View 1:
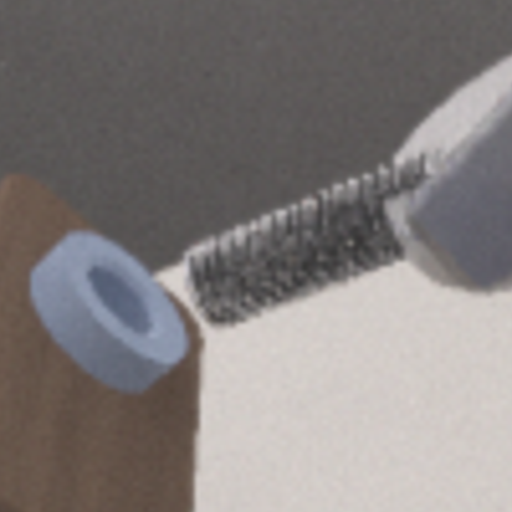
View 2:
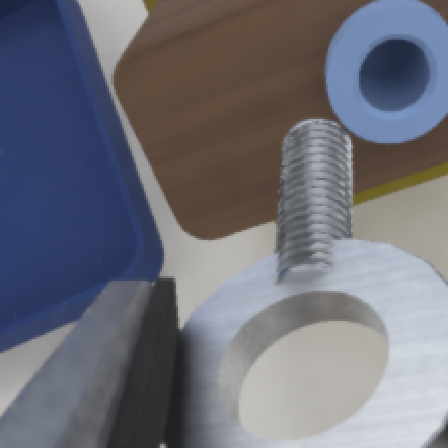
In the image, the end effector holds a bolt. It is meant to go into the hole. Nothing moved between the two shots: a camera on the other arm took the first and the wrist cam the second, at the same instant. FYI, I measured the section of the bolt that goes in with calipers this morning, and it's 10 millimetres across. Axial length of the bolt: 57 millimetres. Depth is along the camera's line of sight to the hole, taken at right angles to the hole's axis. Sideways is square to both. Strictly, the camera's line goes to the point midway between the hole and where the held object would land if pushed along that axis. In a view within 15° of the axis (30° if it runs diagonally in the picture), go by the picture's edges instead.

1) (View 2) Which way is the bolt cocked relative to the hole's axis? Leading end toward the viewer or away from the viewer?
Toward
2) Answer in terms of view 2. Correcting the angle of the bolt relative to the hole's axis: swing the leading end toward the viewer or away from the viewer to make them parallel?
Away
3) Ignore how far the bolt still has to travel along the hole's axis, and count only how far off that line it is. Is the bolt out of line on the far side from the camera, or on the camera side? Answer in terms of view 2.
On the far side from the camera, 2.2 mm.
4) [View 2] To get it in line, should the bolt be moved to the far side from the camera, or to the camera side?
To the camera side, 2.2 mm.
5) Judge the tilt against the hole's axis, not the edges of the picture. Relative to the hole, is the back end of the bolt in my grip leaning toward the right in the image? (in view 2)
No
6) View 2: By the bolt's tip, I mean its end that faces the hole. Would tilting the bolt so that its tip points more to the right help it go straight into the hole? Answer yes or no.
no
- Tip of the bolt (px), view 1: (204,289)
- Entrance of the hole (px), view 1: (125,296)
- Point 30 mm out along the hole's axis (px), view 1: (314,122)
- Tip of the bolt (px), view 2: (316,146)
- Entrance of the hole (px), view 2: (394,78)
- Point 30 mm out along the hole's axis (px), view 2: (422,151)
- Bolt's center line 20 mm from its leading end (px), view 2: (313,248)
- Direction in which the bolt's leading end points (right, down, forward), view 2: [0.07, -0.82, 0.57]
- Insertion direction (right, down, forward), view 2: [0.04, -0.59, 0.80]
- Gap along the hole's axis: 12.6 mm
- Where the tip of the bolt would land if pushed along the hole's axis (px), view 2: (314,116)
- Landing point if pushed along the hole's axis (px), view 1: (125,359)
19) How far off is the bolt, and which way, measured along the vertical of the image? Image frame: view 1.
5.5 mm toward the bottom
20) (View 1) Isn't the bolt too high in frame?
No
